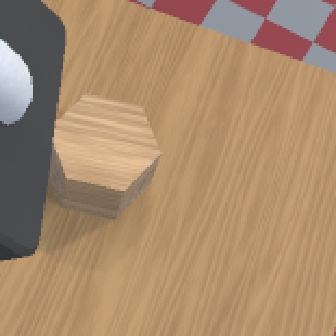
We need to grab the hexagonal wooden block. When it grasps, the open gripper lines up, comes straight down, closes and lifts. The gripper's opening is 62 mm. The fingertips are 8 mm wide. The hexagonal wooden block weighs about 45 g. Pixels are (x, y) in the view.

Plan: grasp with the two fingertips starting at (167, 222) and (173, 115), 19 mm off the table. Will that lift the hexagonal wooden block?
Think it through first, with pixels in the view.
Way in: clear.
Between the pads: nothing. They close 3 mm to the side of it.
Answer: No
